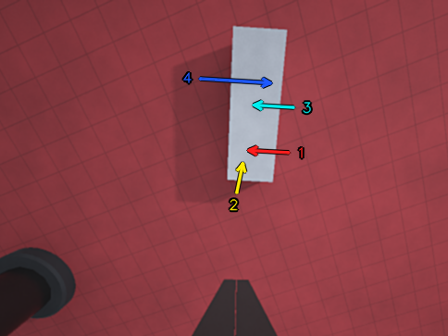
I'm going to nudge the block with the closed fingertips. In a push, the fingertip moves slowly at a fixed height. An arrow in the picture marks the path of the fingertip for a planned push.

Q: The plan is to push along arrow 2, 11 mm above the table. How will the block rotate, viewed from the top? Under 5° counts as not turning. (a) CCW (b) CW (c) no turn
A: c
